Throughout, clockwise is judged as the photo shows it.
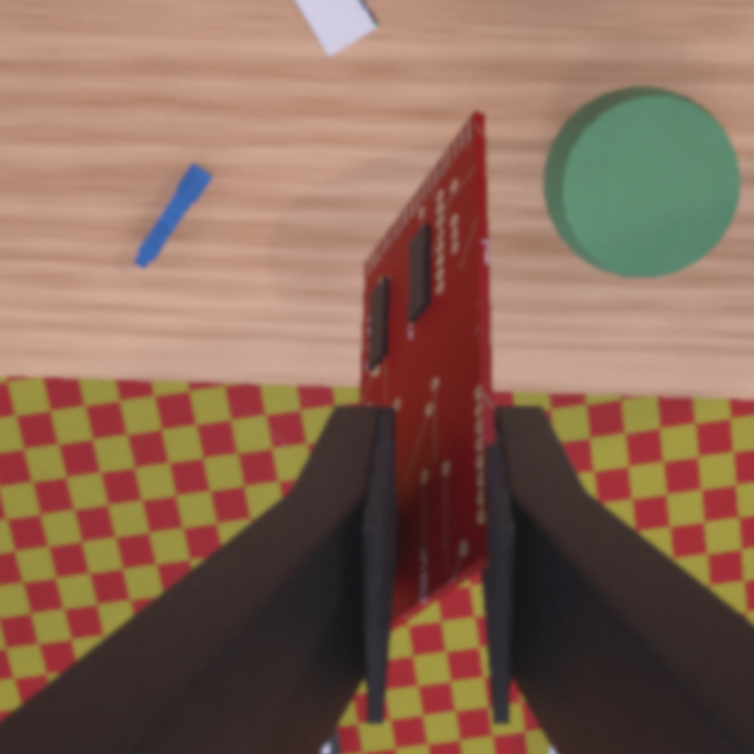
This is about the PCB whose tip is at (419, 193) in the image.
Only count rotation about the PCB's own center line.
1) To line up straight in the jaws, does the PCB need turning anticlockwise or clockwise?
anticlockwise

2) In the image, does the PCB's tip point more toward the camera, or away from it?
away

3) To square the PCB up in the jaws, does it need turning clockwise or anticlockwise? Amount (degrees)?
26° anticlockwise
